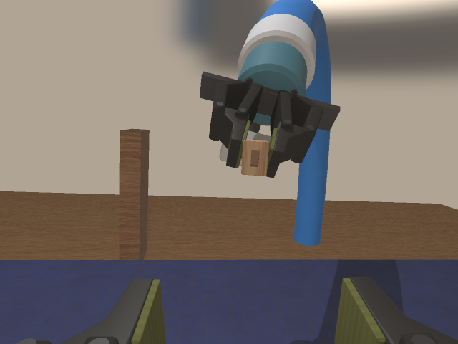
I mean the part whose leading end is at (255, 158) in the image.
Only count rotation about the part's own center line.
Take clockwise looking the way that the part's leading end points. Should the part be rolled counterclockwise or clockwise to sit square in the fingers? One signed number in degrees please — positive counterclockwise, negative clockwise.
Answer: 11
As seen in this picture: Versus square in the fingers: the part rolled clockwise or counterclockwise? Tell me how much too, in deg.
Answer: counterclockwise, 11°
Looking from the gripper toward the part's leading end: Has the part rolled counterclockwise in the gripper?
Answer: no
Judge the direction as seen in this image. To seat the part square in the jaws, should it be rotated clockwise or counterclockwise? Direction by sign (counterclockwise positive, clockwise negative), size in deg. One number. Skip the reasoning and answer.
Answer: -11
